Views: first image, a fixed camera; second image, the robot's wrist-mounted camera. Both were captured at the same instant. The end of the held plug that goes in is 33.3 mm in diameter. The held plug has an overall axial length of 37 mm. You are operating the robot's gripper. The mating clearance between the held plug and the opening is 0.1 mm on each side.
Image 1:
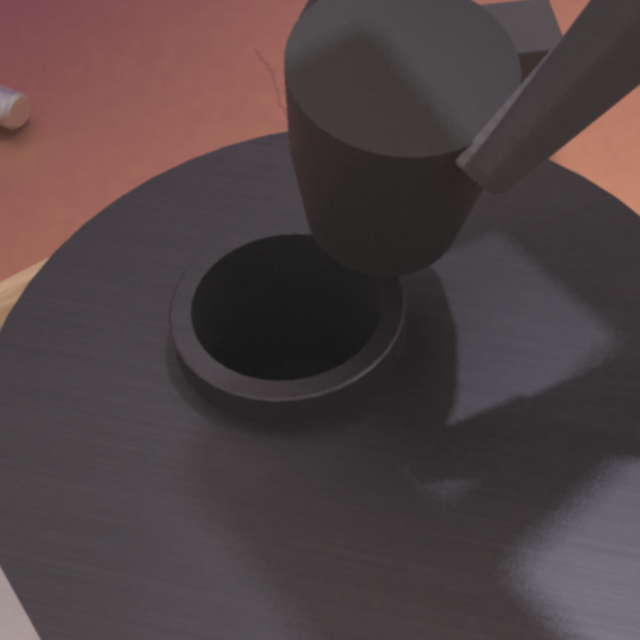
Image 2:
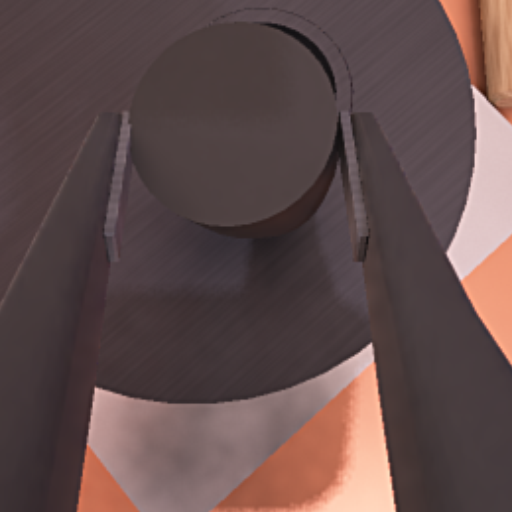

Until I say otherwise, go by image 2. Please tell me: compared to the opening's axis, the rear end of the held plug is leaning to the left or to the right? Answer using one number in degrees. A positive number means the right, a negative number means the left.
-11
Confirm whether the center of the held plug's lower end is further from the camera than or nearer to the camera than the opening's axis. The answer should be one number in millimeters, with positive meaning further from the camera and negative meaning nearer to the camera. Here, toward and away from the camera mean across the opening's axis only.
-21.1
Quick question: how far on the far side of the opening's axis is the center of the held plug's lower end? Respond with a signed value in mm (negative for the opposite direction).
-21.1
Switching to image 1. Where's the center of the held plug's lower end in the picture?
(383, 211)
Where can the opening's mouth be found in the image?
(287, 303)
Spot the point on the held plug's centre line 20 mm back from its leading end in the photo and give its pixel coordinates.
(393, 138)
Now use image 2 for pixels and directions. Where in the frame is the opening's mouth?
(262, 91)
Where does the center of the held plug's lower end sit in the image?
(265, 173)
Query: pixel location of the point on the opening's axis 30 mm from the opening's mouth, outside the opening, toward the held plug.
(267, 39)
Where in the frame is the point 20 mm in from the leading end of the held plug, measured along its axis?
(248, 148)
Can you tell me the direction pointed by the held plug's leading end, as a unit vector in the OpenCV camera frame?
[0.19, 0.25, 0.95]
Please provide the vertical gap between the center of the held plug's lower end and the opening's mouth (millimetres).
9.1
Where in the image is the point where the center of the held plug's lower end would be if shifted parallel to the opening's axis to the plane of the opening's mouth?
(264, 183)
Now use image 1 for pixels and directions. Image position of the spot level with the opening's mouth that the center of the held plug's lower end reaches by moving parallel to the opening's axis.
(384, 247)
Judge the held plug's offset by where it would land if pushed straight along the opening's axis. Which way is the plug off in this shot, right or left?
It's off to the right.
